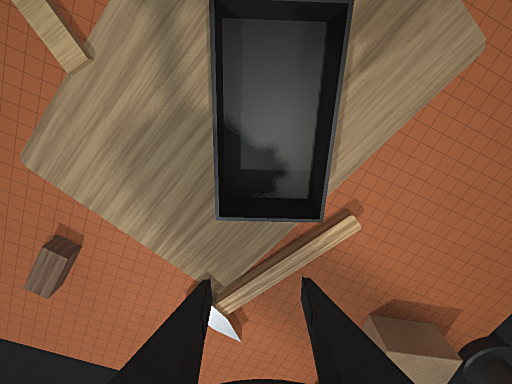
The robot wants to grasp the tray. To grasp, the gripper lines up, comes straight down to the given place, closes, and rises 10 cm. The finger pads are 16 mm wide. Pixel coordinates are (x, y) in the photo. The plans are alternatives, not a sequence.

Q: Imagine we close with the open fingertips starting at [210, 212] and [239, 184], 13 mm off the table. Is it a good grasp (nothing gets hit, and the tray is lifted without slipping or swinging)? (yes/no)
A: yes

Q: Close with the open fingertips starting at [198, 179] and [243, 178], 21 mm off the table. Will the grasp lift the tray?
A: Yes
